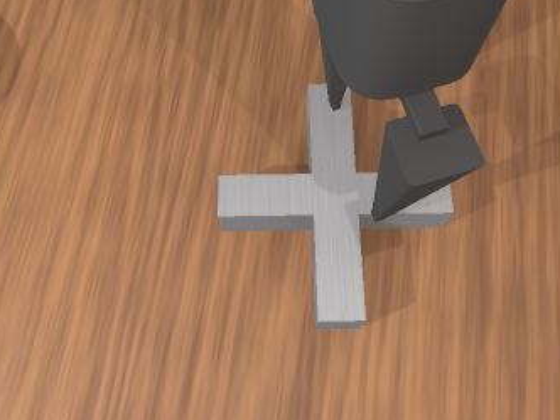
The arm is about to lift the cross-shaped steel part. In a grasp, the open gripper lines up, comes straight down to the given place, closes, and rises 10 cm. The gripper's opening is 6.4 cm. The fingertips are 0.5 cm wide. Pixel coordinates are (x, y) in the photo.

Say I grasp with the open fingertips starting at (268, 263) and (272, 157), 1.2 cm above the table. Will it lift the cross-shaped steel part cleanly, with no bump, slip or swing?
No.
